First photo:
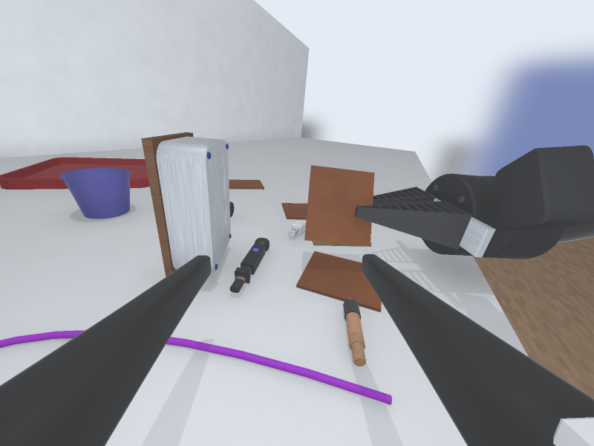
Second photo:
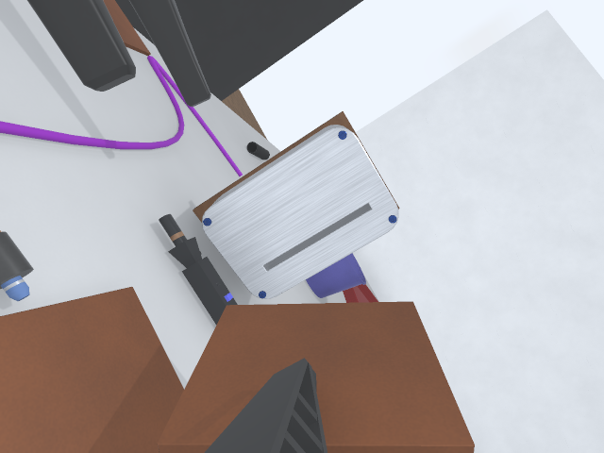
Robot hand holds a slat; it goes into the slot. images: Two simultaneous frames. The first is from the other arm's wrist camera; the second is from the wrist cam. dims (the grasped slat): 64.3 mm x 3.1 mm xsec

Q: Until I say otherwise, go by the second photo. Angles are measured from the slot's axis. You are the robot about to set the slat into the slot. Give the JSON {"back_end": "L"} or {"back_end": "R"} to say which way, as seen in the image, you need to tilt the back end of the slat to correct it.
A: {"back_end": "R"}

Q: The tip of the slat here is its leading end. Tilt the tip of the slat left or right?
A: Left

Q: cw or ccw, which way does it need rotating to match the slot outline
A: ccw

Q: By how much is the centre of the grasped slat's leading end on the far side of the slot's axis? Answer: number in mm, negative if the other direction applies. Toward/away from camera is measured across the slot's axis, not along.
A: -0.2

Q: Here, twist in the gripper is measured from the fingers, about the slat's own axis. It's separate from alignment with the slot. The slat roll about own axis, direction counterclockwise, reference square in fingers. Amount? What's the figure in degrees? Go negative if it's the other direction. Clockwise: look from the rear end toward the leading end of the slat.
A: -29.6
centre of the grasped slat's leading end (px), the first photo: (307, 202)
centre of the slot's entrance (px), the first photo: (224, 197)
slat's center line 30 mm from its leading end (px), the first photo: (342, 206)
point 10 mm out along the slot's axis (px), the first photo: (237, 197)
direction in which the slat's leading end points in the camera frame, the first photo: [-0.99, -0.10, -0.08]
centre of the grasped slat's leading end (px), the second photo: (318, 306)
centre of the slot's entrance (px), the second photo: (316, 238)
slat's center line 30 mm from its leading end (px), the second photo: (315, 364)
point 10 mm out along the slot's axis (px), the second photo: (316, 245)
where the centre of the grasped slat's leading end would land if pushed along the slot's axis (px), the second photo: (316, 238)
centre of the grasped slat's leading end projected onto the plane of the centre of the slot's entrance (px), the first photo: (224, 196)

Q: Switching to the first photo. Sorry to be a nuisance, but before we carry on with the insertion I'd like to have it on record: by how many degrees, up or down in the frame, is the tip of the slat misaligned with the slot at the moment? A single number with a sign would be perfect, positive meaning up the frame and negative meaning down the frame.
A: +2.3°
